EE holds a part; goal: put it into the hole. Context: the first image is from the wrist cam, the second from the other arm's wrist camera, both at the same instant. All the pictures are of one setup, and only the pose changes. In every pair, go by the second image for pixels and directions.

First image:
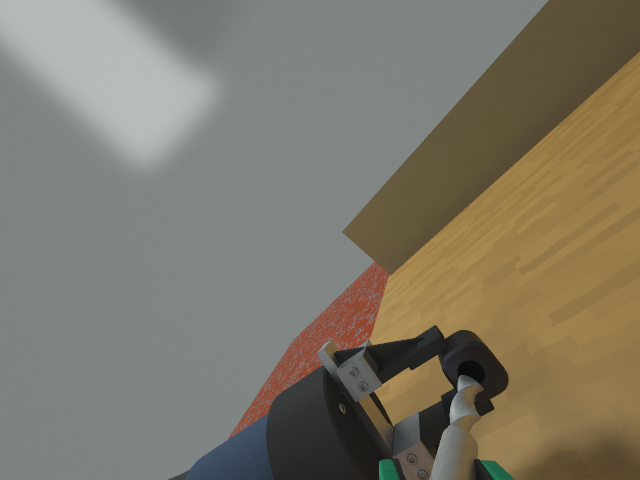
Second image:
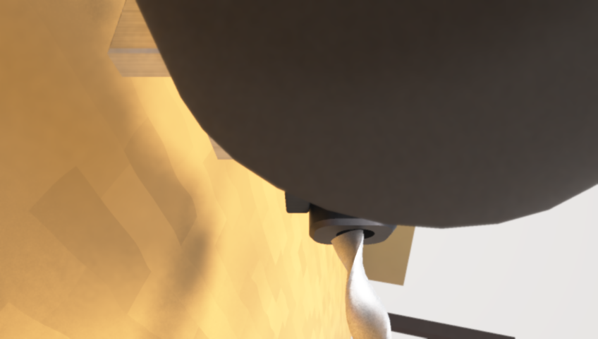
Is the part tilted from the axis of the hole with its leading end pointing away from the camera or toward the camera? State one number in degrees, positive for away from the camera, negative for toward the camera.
11
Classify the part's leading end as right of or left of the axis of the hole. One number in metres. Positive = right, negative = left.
-0.0024
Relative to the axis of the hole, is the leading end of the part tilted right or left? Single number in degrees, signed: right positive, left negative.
-10
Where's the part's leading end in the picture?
(347, 236)
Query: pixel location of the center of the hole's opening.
(355, 234)
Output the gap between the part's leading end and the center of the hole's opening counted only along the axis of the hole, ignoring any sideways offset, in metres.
0.0013

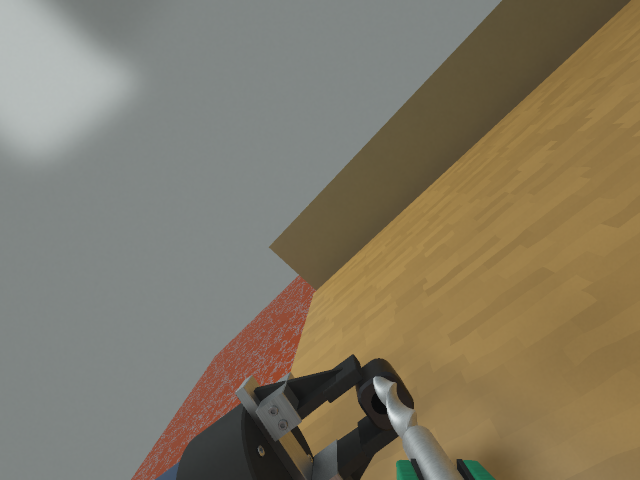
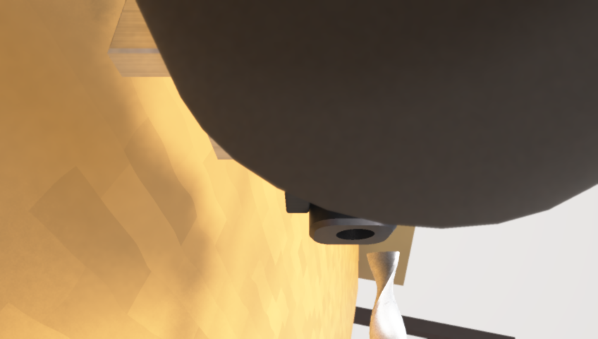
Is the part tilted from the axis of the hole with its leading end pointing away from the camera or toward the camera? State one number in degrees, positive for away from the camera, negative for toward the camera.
-3
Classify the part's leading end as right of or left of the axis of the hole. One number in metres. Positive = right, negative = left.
0.0074
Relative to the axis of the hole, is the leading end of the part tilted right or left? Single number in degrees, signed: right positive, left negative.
2
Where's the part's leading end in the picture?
(382, 253)
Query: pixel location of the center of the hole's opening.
(355, 234)
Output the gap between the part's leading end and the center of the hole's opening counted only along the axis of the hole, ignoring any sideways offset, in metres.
0.0040

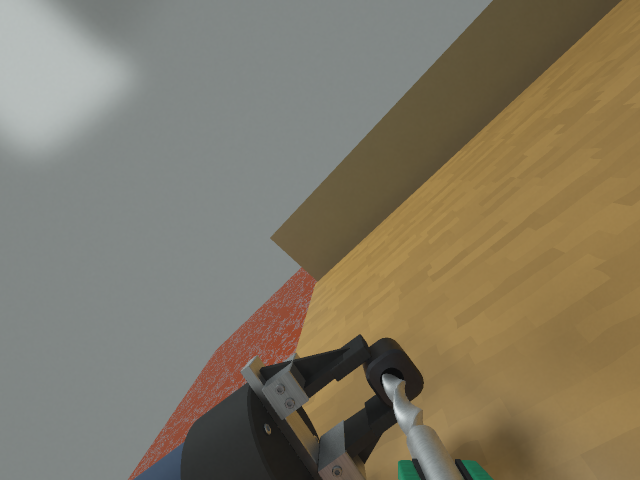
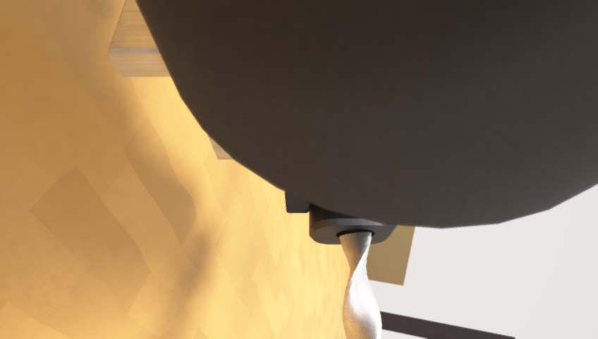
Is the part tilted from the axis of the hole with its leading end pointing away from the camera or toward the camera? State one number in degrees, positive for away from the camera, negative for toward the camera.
0
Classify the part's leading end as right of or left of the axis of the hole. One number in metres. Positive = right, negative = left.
0.0000
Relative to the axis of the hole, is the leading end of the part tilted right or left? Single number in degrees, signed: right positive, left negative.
0
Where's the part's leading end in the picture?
(355, 235)
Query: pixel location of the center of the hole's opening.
(355, 234)
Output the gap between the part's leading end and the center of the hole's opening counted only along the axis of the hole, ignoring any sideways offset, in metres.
0.0002

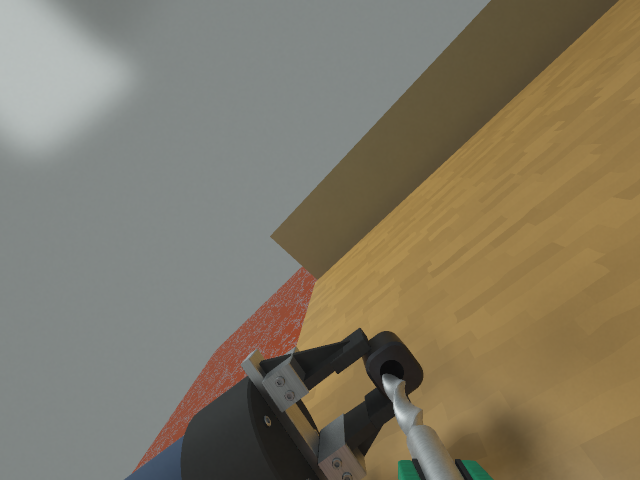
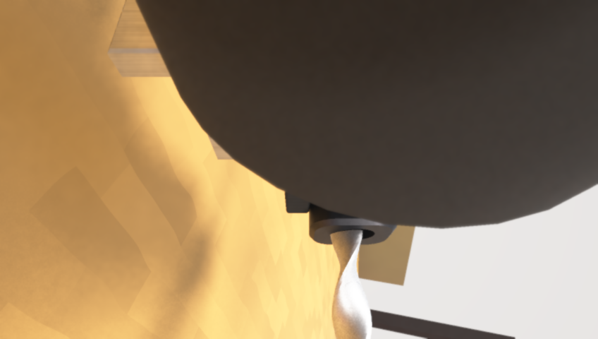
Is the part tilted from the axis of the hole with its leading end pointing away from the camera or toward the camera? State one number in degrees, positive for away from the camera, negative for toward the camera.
0
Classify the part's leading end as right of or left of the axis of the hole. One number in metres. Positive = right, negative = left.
-0.0026
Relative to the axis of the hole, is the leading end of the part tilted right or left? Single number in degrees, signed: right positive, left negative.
0
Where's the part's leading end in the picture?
(346, 233)
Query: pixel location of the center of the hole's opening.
(355, 234)
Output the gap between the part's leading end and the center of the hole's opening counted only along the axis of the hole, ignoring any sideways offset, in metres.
0.0001

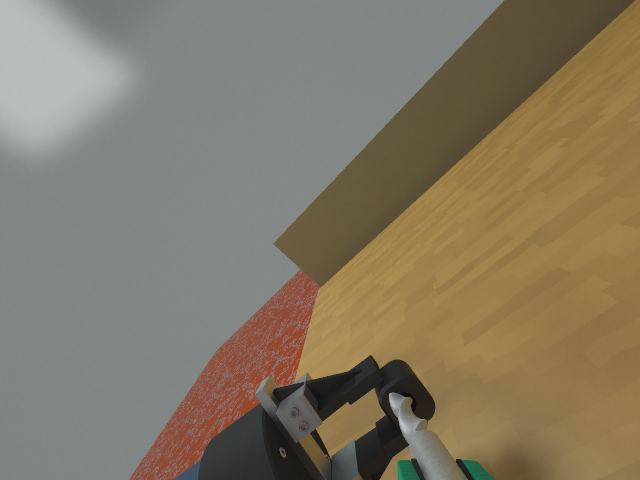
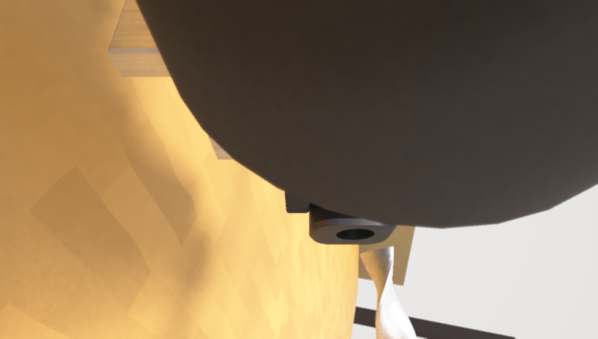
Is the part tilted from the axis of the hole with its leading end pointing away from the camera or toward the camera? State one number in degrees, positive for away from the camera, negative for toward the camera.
-4
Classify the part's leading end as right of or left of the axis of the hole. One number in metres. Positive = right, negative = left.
0.0055
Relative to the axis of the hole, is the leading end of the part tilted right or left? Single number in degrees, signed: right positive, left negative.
-7
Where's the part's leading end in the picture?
(376, 250)
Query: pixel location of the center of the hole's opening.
(355, 234)
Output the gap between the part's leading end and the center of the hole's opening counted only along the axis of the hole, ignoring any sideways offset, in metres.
0.0048
